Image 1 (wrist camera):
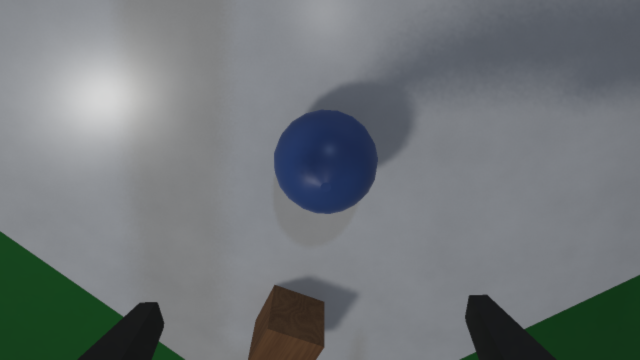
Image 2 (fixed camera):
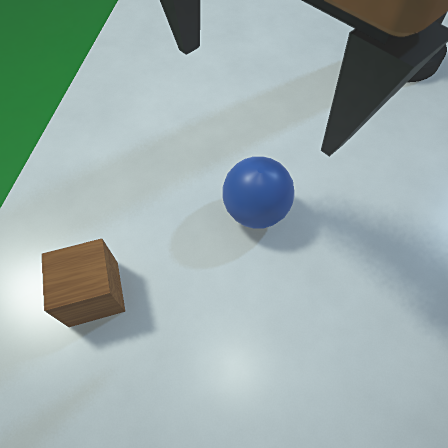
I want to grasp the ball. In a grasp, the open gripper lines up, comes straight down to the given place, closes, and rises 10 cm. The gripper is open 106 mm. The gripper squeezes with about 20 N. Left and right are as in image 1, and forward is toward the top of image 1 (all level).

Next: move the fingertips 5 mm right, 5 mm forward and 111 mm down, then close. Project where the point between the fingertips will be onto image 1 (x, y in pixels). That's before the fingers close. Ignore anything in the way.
(326, 159)

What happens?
It's held firmly, and lifts cleanly.
